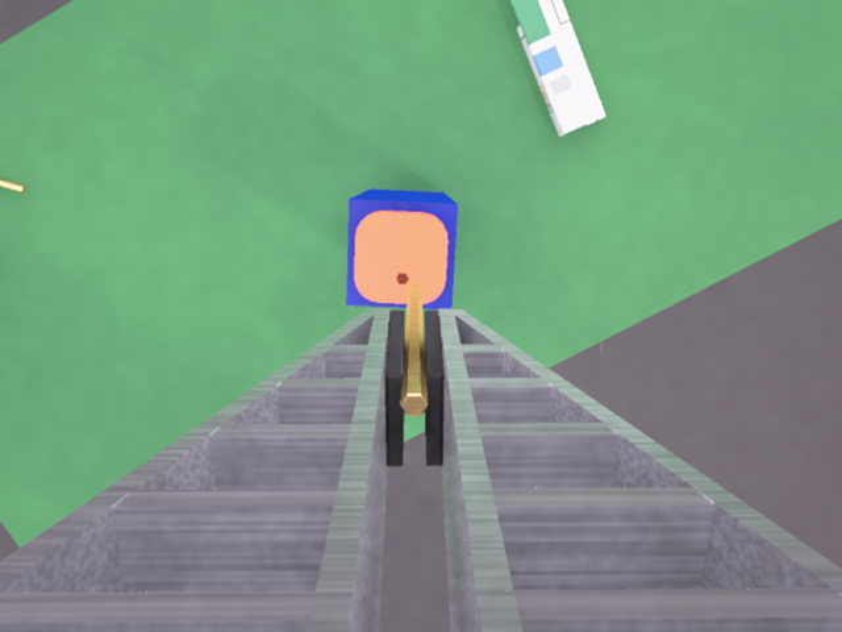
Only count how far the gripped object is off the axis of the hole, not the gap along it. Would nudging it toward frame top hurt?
Yes

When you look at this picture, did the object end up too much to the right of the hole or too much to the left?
right

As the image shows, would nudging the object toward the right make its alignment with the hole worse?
Yes

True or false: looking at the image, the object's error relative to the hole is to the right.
True
